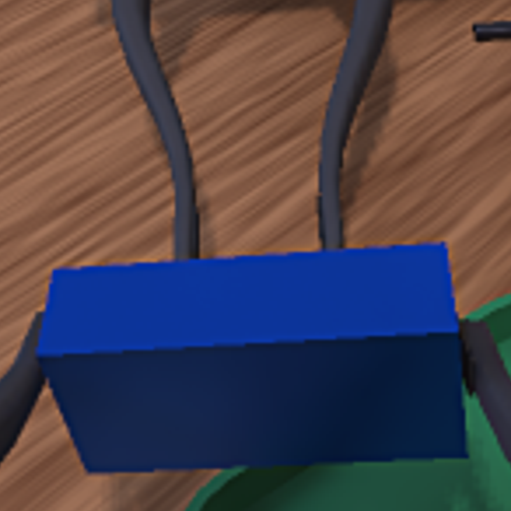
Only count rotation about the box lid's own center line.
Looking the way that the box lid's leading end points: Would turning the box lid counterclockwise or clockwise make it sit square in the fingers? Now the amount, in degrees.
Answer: 9 degrees clockwise
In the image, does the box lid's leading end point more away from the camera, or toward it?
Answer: away
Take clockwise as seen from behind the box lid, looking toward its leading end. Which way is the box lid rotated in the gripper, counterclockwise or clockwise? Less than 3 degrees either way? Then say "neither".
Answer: counterclockwise
